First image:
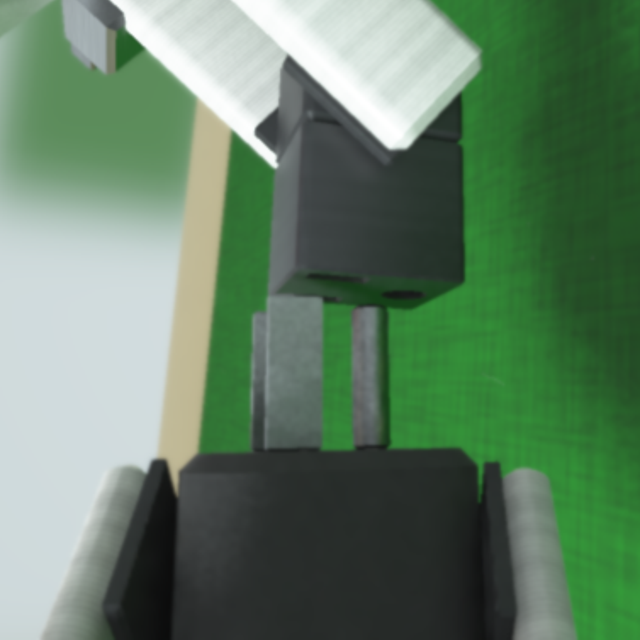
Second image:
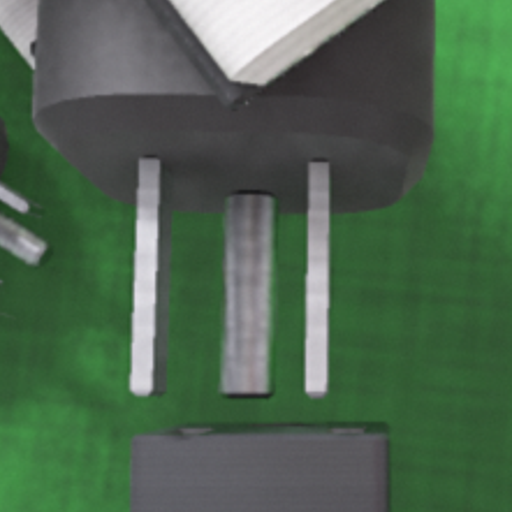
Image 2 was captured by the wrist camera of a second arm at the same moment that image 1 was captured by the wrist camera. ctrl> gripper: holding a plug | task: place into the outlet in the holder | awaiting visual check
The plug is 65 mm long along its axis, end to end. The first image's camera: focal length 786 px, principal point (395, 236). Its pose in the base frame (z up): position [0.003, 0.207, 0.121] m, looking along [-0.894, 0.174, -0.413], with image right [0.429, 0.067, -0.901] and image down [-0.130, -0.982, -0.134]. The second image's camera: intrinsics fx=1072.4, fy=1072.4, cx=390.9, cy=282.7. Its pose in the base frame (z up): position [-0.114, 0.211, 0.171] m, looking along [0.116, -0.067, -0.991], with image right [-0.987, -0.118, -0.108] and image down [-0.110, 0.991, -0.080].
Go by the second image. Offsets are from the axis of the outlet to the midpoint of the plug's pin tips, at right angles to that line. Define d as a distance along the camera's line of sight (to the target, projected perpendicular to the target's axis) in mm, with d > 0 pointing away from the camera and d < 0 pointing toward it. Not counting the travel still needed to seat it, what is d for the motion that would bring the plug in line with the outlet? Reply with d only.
5.2
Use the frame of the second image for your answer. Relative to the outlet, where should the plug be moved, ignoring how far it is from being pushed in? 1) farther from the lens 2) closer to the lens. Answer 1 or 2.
1
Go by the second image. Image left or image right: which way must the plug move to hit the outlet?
Image right
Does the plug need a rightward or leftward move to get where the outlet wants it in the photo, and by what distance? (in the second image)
Rightward, 2.8 mm
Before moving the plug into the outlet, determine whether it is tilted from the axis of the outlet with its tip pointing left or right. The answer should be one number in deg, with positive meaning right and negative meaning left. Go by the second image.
-1
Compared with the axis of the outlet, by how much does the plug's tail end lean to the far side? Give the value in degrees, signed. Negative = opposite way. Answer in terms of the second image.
2
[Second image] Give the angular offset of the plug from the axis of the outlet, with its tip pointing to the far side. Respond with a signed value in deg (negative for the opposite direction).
-2
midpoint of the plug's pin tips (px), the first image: (325, 305)
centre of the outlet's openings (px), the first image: (362, 291)
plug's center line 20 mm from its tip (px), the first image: (325, 467)
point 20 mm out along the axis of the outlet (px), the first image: (359, 446)
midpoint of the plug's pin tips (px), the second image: (240, 397)
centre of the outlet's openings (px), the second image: (274, 427)
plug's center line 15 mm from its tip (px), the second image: (244, 215)
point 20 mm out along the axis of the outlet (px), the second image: (275, 196)
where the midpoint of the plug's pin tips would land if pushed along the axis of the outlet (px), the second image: (239, 431)
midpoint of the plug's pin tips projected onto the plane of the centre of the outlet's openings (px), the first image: (326, 284)
